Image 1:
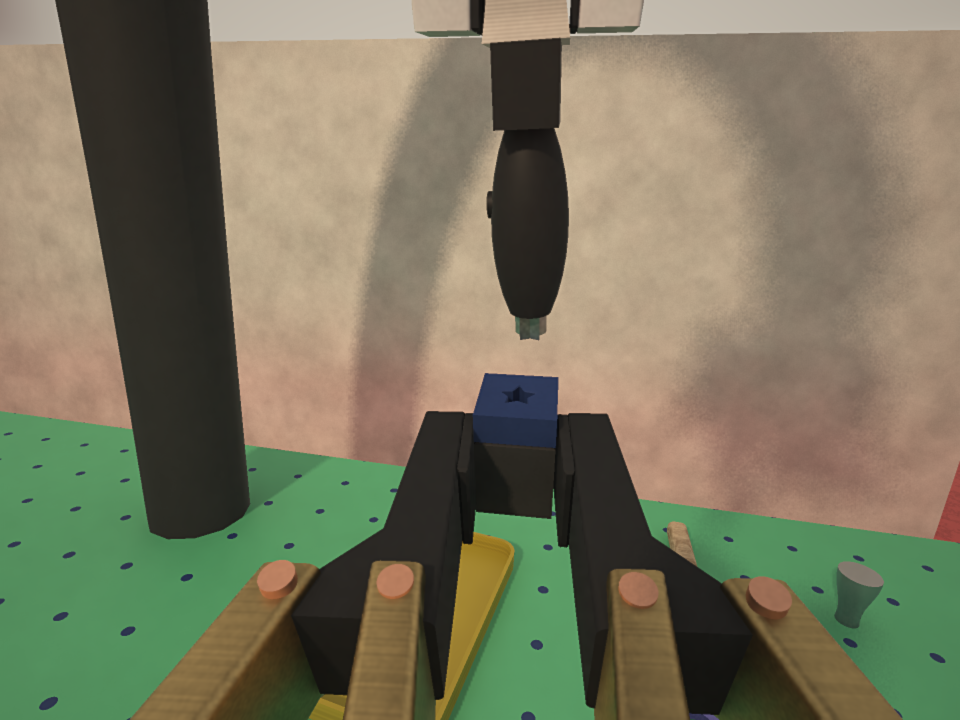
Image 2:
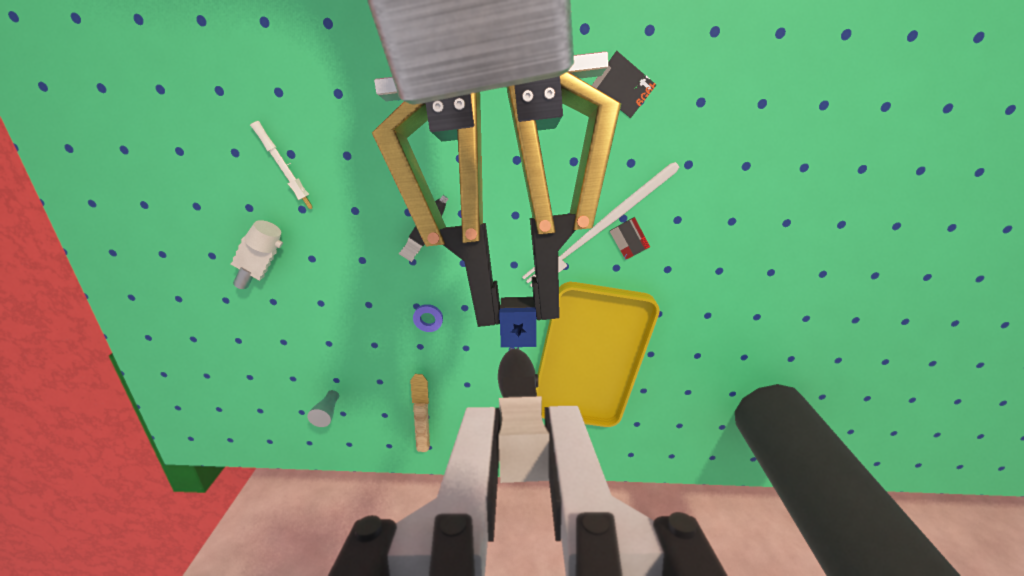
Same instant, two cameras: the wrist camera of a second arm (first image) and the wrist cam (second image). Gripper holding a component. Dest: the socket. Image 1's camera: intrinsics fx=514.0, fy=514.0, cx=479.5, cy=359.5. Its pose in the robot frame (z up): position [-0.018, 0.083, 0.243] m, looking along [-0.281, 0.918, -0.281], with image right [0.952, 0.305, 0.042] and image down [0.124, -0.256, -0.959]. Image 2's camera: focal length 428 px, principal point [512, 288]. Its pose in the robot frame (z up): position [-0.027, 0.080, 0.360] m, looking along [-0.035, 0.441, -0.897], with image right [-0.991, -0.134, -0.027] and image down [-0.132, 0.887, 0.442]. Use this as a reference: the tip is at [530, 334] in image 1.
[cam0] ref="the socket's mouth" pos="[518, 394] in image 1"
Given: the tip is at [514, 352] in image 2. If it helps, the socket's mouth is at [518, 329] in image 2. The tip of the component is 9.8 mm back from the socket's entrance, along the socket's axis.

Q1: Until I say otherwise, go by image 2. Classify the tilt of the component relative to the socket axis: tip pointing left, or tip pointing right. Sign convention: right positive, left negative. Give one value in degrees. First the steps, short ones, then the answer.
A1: Tip at [514, 352]
50 mm back along its center line: [521, 423]
If it were straight, that would be at [515, 422]
The difference has a component of 5.2 px right
At about 3.56 px/mm, that's 5.2 / 3.56 = 1.5 mm
Its tail end leans asin(1.5 / 50) = 2° that way, so its tip points left
Answer: -2

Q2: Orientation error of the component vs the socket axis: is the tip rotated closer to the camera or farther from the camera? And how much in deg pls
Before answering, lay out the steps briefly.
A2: Tip at [514, 352]
50 mm back along its center line: [521, 423]
If it were straight, that would be at [515, 422]
The difference has a component of 0.6 px farther from the camera
At about 3.18 px/mm, that's 0.6 / 3.18 = 0.2 mm
Its tail end leans asin(0.2 / 50) = 0° that way
Answer: 0°

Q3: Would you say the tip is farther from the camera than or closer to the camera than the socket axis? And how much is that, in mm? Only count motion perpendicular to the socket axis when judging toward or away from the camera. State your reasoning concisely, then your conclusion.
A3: Image 2: tip at [514, 352], socket at [518, 329]
Image 1: tip at [530, 334], socket at [518, 394]
Let g be the gap along the axis, d the offset away from image 2's camera, and s the offset to the right in image 2
s ≈ -1.8 mm
In image 2 it looks 8.9 mm out along the axis: 0.34 g + 0.94 d + 0.01 s = 8.9
In image 1 it looks 11.4 mm out along the axis: 0.85 g + 0.53 d + 0.04 s = 11.4
Solving: g = 9.8 mm, d = 5.9 mm
Answer: Farther, 5.9 mm

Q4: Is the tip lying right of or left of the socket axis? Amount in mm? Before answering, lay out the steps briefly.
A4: Tip at [514, 352], socket at [518, 329]
Gap along the axis ≈ 9.8 mm
Pushed straight in, it lands at [514, 343]
Its miss has a component of 4.3 px left
Scale that way ≈ 2.41 px/mm
Offset = 4.3 / 2.41 = 1.8 mm
Answer: Left, 1.8 mm
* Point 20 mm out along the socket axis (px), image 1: [519, 295]
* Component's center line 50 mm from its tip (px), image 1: [528, 23]
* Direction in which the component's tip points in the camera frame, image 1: [0.05, 0.89, 0.46]
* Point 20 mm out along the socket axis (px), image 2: [519, 348]
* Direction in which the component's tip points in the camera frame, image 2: [-0.03, -0.25, 0.97]
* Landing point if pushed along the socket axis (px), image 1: [529, 379]

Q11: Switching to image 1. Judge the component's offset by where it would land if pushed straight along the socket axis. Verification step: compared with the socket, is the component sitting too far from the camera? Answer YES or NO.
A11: YES

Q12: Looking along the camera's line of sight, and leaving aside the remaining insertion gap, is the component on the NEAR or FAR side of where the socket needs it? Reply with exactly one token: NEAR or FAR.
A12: FAR

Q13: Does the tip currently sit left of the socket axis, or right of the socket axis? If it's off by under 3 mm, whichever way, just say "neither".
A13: neither

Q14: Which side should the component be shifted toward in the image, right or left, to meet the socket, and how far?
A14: Left, 2.1 mm
